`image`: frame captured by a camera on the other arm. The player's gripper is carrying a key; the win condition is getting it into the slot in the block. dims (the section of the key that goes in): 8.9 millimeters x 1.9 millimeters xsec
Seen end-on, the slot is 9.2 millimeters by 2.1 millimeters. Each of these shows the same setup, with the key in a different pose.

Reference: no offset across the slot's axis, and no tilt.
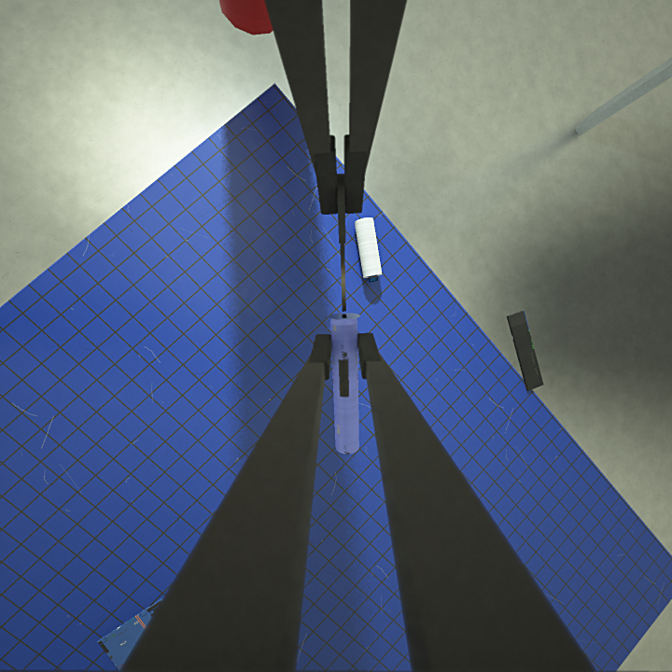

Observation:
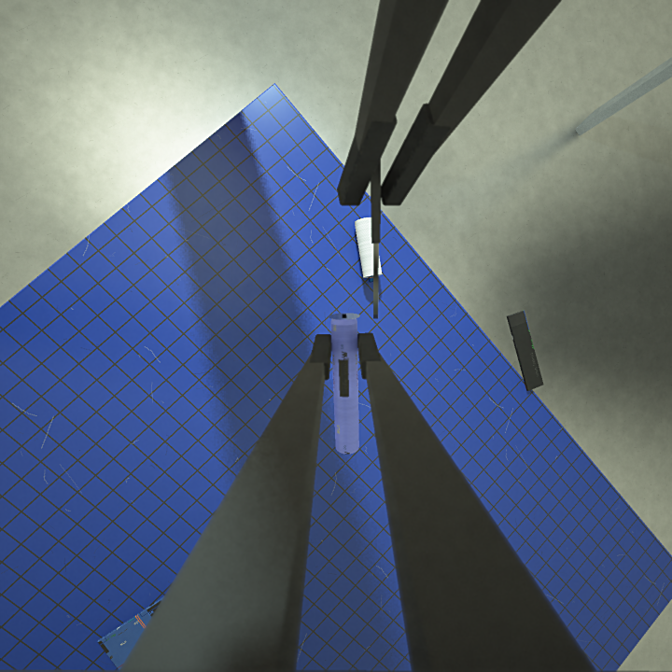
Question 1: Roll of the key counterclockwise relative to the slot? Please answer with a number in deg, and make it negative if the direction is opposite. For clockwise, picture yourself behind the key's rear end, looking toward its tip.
-7
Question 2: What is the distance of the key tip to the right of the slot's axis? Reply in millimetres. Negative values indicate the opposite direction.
+14.0
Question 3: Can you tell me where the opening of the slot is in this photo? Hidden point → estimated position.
[344, 316]

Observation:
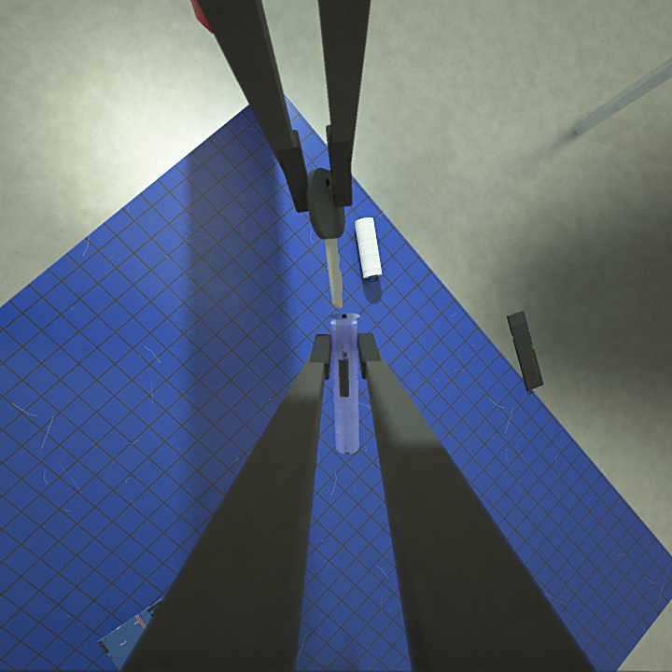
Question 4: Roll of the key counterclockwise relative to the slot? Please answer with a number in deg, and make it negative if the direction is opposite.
-25
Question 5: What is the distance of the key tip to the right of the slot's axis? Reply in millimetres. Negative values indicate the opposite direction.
-2.2
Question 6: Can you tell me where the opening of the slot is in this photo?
[344, 316]

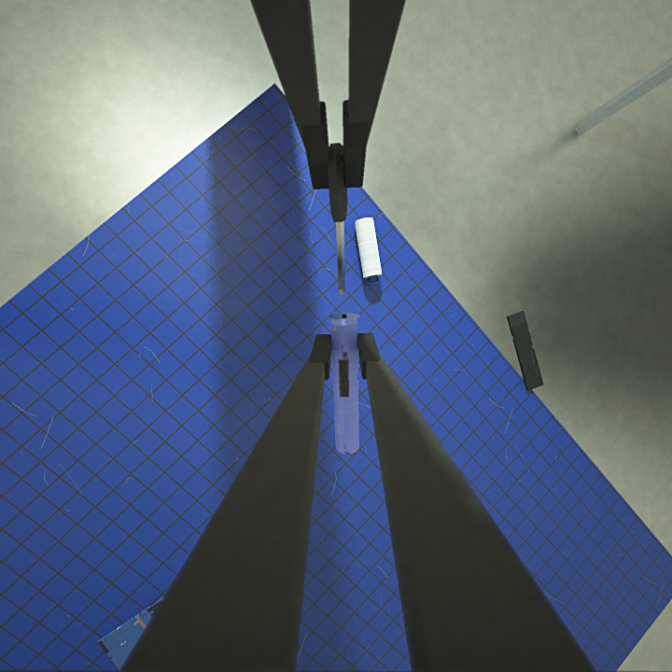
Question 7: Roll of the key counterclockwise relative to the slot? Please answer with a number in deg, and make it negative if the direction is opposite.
-9
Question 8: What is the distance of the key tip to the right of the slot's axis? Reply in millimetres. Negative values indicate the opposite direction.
-0.6
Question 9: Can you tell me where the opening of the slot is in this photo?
[344, 316]

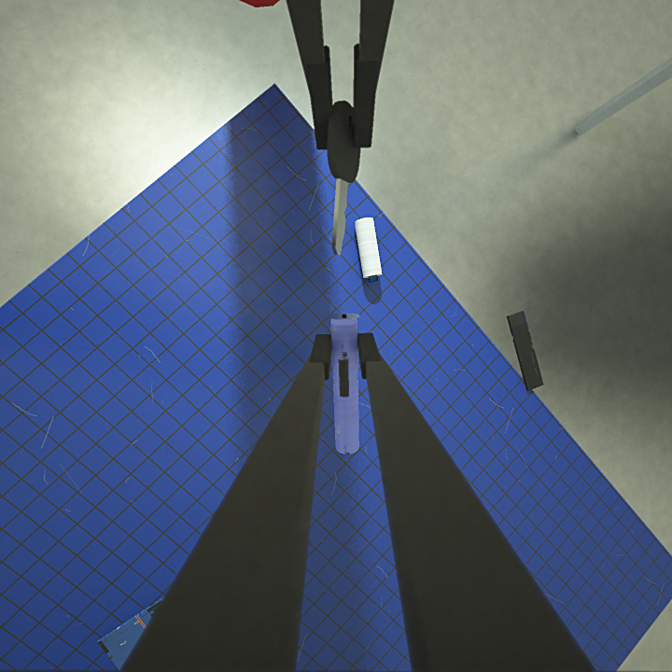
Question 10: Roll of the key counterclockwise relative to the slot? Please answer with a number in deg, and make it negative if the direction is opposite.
-24
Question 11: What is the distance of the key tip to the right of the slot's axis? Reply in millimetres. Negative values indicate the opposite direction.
-2.4
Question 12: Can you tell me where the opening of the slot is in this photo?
[344, 316]

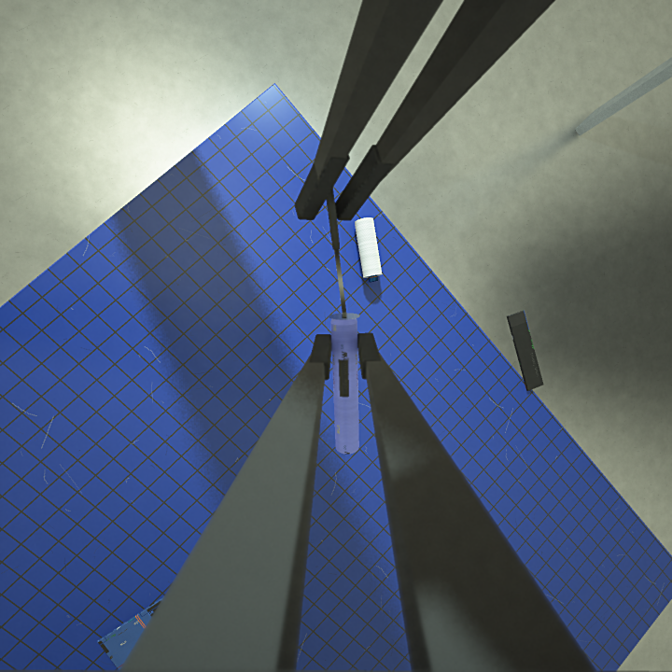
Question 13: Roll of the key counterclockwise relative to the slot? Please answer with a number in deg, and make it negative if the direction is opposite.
+2
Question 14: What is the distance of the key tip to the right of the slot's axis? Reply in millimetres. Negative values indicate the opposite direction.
+0.2
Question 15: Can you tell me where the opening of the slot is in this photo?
[344, 316]

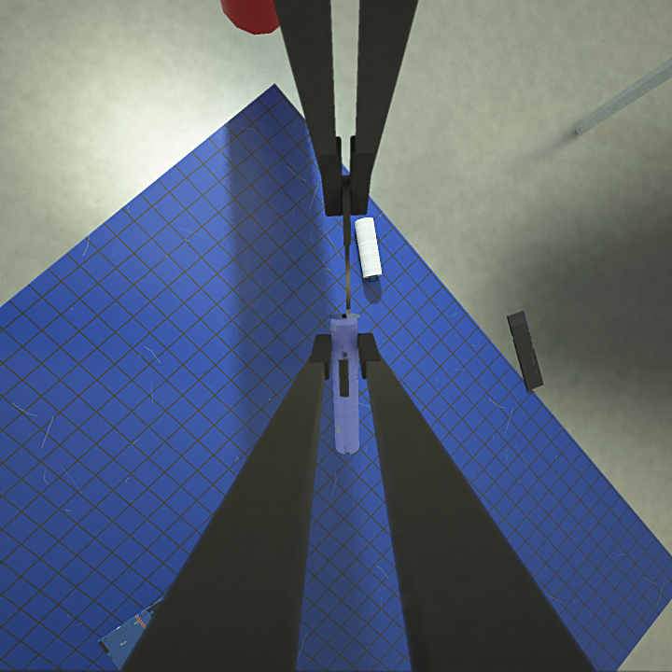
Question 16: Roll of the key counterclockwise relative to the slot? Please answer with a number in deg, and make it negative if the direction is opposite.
0
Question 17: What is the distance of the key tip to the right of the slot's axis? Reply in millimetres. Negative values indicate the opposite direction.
+2.0
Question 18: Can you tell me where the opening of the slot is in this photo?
[344, 316]

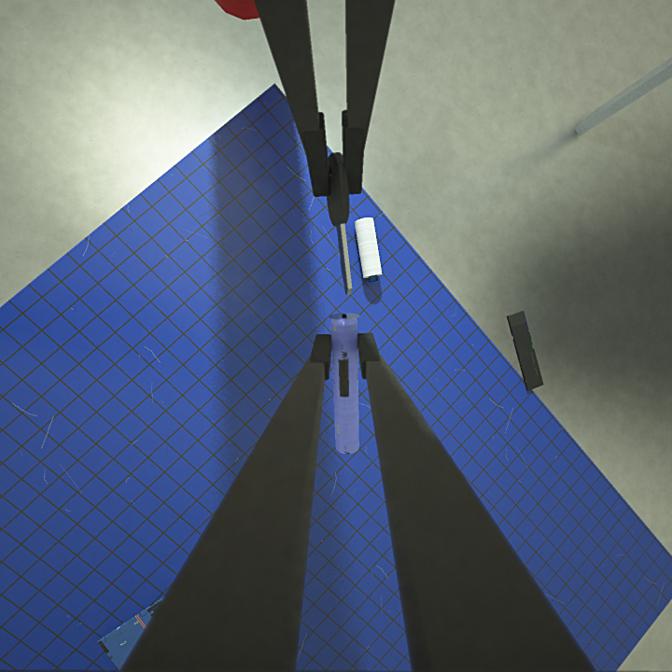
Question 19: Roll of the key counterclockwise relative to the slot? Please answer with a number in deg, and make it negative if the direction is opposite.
+14
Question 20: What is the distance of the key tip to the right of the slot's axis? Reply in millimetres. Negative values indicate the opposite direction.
+2.1
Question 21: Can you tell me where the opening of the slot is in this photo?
[344, 316]
